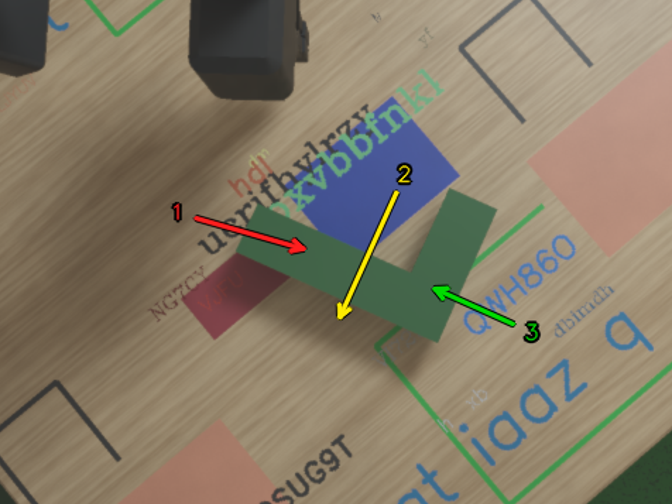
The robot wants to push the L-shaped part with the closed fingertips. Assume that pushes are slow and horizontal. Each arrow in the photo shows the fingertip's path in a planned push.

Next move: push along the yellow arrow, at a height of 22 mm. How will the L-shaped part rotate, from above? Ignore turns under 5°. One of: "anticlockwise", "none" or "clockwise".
anticlockwise
